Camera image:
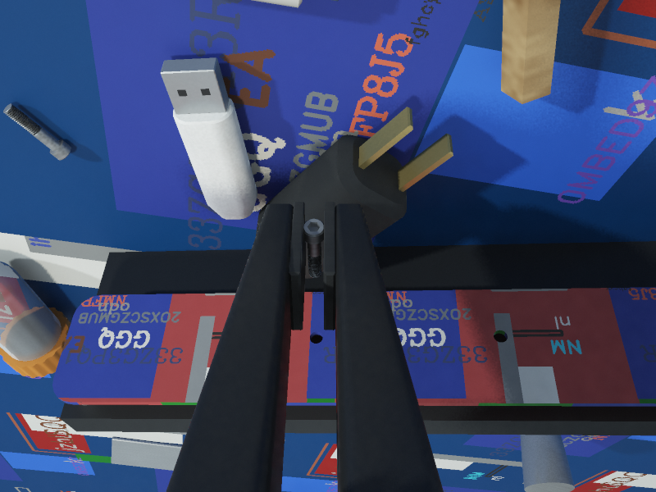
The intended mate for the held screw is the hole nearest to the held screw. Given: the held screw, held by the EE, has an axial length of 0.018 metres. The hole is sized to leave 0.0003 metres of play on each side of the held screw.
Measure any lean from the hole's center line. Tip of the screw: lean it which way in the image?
Right

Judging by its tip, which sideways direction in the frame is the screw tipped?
Left

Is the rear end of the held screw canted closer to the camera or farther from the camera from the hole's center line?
closer
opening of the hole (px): (316, 337)
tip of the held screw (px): (315, 272)
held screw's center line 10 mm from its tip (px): (314, 248)
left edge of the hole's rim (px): (309, 338)
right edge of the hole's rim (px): (322, 336)
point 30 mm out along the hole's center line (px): (303, 277)
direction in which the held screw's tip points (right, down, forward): [0.00, 0.57, 0.82]

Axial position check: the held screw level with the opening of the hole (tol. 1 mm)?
no
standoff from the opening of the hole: 31.5 mm
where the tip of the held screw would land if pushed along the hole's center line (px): (327, 336)
